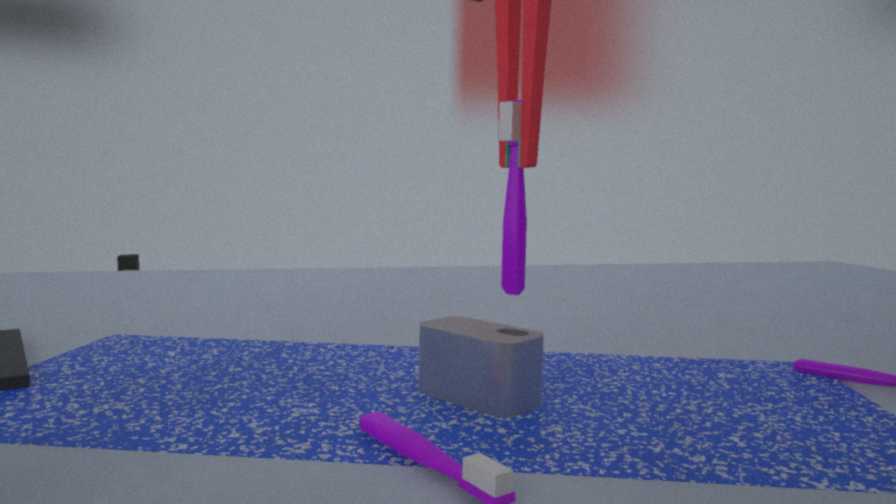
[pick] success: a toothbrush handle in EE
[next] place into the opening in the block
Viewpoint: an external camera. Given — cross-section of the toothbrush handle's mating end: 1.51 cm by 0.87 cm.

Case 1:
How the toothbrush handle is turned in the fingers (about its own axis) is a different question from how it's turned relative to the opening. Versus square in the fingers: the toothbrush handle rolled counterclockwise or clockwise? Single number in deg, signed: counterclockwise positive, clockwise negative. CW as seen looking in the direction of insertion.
19

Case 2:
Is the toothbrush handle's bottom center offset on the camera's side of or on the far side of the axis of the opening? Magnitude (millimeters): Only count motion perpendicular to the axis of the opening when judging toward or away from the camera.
Can't tell exactly from this view: probably between 12.0 mm to the camera's side and 0.0 mm. A closer look or another angle would help.

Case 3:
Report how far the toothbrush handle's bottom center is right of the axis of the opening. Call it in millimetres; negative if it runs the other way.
-0.6

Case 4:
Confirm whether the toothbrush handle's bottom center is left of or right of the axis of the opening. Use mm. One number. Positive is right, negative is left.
-0.6

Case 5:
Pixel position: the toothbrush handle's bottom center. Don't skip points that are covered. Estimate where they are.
[512, 294]

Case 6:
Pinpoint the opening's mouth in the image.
[512, 332]

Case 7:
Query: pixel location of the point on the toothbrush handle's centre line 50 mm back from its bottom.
[515, 207]

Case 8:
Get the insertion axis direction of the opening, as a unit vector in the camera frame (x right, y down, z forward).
[-0.02, 0.99, 0.11]

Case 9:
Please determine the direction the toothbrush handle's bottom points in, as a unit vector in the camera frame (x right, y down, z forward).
[-0.02, 0.99, 0.11]

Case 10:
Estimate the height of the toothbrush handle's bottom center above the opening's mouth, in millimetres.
23.0 mm

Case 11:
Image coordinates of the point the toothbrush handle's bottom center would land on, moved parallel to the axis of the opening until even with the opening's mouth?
[511, 332]

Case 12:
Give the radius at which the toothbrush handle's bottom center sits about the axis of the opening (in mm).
2.1 mm
